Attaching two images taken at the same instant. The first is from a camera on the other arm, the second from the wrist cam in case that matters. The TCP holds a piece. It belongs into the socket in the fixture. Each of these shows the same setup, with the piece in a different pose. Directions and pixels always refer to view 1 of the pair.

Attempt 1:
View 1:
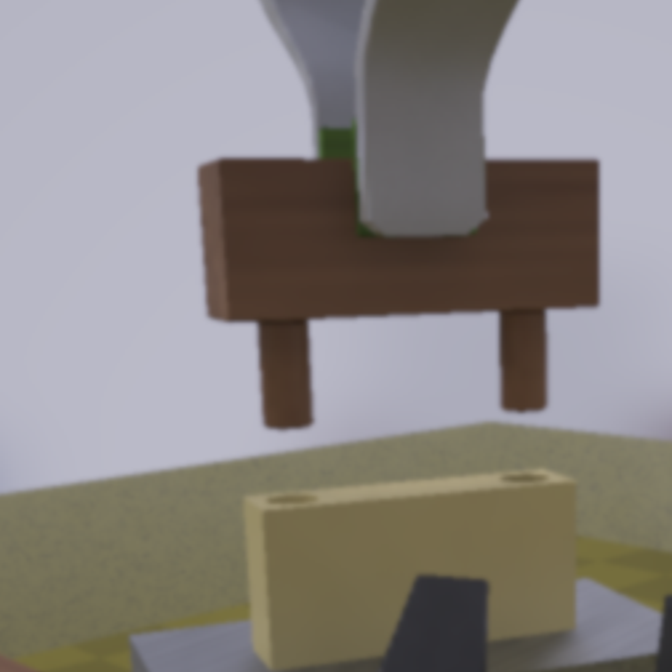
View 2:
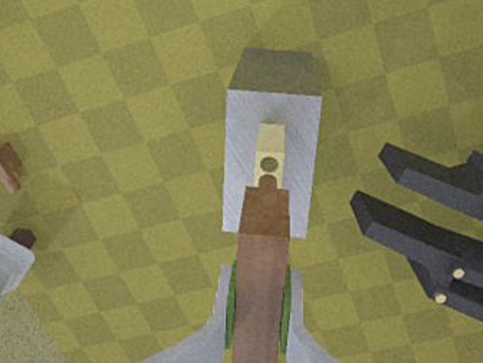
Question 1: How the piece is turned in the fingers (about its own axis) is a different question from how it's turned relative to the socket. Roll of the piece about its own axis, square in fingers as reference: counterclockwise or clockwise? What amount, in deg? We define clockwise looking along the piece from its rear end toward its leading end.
0.0°
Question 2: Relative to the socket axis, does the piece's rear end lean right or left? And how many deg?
0.0°
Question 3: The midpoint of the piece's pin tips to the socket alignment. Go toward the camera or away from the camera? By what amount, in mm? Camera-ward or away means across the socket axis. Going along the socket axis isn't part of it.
0.0 mm
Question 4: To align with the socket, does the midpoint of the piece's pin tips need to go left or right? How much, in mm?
0.0 mm
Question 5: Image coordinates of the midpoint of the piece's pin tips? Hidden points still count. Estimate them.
(410, 418)
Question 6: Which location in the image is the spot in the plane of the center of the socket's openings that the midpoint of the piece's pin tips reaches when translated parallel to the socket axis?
(412, 488)
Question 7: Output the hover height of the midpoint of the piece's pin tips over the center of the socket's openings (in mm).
10.4 mm

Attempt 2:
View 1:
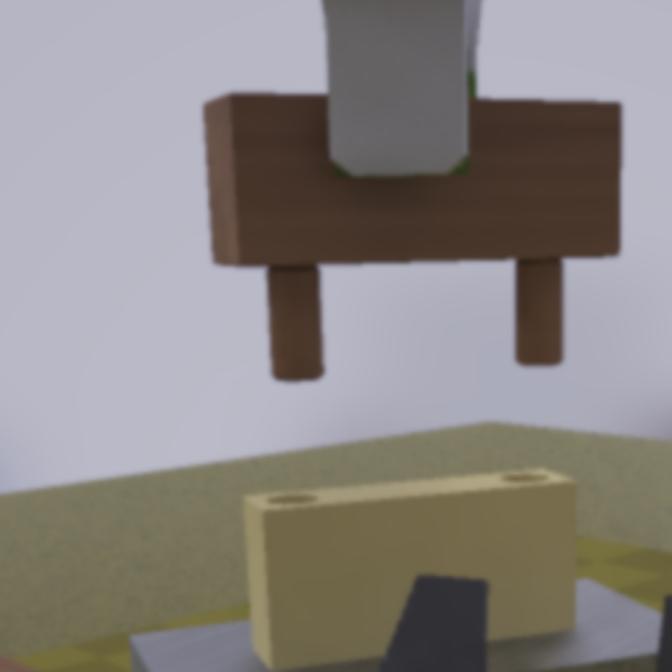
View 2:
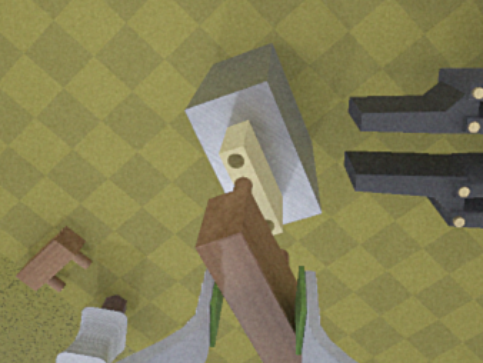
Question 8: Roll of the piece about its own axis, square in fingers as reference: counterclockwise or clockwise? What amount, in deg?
Counterclockwise, 26.9°
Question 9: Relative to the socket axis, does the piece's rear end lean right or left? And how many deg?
Right, 0.4°
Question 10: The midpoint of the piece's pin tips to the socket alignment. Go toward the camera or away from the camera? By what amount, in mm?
Away, 6.0 mm
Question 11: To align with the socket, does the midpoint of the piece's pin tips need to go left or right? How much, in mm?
Left, 2.1 mm
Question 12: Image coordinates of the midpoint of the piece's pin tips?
(423, 371)
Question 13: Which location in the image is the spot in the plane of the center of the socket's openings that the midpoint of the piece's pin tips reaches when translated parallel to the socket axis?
(426, 495)
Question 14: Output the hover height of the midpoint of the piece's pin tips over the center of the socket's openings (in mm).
17.7 mm

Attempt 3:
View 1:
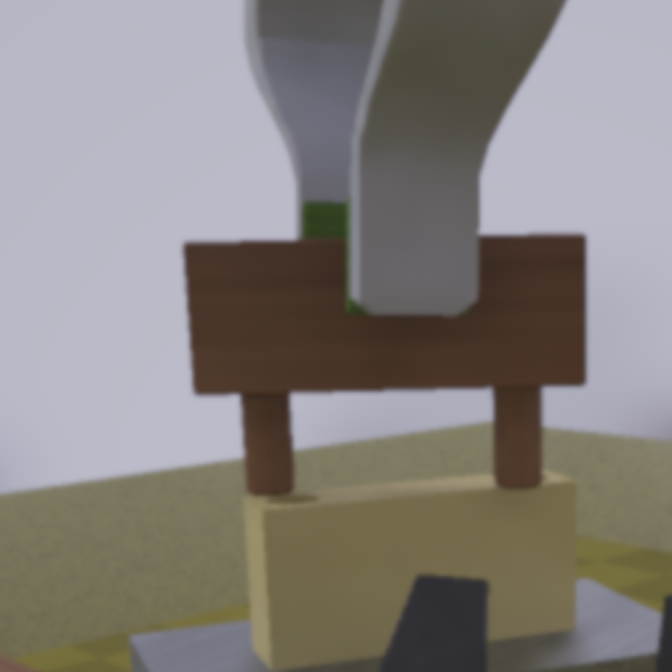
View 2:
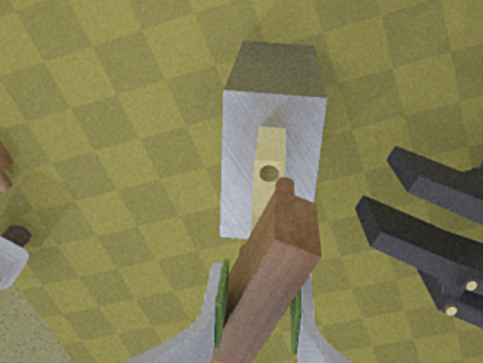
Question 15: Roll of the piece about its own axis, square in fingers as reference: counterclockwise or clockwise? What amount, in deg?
Clockwise, 20.1°
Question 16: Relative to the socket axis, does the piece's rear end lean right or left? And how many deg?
0.0°
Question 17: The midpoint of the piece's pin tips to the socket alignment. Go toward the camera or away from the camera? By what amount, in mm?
Away, 0.9 mm
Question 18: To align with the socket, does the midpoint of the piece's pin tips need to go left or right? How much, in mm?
Right, 2.6 mm
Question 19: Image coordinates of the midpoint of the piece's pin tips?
(395, 489)
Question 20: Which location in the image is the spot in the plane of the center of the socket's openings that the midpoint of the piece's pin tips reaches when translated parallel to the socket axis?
(395, 490)
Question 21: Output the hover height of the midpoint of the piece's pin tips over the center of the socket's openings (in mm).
0.2 mm

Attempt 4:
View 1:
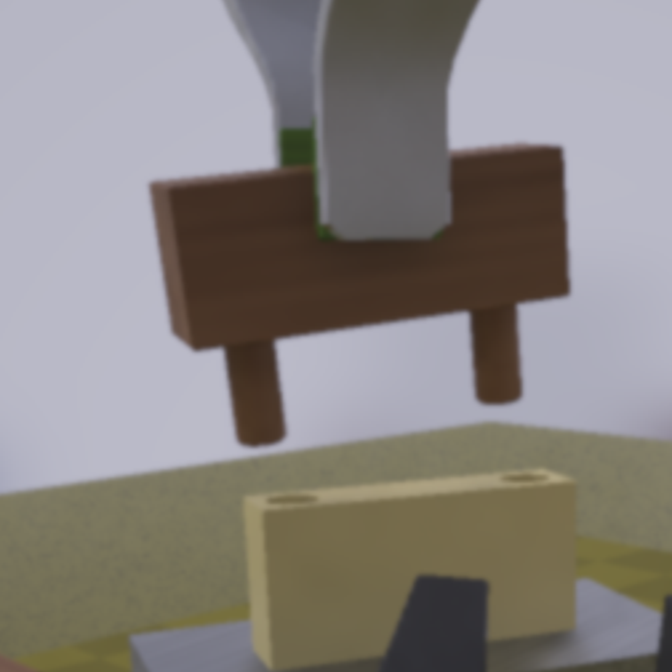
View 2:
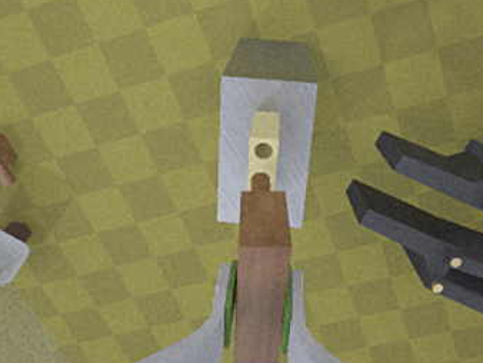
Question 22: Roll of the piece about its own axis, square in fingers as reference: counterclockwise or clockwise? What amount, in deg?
Clockwise, 0.3°
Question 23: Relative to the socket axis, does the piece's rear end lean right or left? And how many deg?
Left, 3.4°
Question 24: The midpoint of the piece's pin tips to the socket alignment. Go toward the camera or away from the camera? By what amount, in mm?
Away, 1.1 mm
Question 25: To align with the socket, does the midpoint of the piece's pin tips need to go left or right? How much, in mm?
Right, 3.8 mm
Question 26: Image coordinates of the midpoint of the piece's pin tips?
(384, 420)
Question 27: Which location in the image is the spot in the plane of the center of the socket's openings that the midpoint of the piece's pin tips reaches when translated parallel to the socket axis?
(386, 490)
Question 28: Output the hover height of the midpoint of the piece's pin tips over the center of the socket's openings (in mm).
10.4 mm

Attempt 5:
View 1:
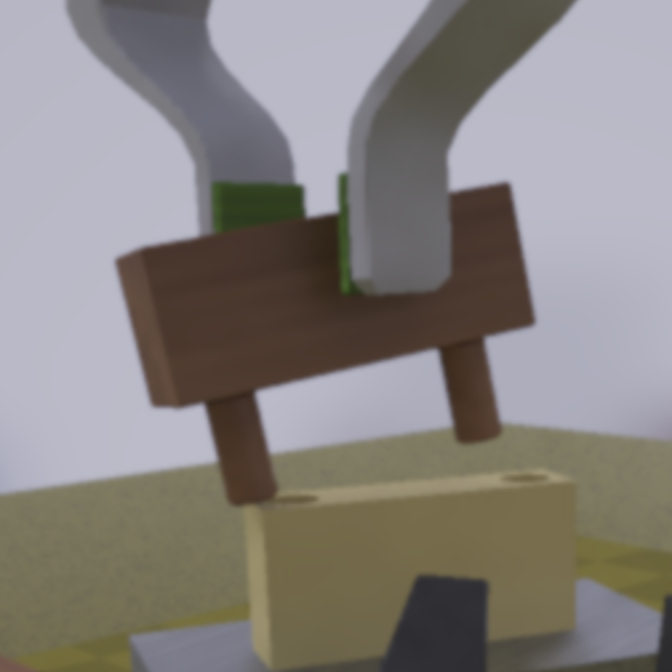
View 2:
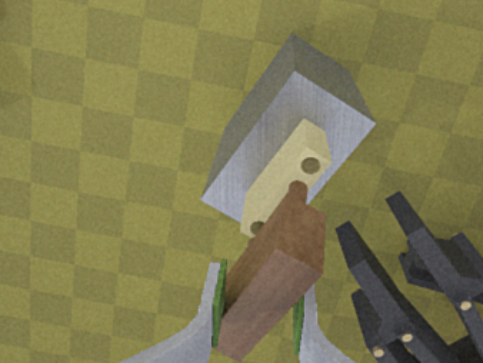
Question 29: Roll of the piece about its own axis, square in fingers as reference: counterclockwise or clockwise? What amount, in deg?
Clockwise, 23.3°
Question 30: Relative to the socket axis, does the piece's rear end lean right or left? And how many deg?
Left, 9.9°
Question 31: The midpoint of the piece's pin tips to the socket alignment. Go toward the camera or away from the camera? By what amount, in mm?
Away, 2.7 mm
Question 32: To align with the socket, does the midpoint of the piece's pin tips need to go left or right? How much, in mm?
Right, 5.9 mm
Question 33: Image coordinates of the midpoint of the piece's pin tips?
(371, 469)
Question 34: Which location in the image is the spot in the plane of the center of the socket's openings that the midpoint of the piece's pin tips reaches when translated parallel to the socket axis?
(372, 493)
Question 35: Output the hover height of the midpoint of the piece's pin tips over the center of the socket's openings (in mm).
3.5 mm
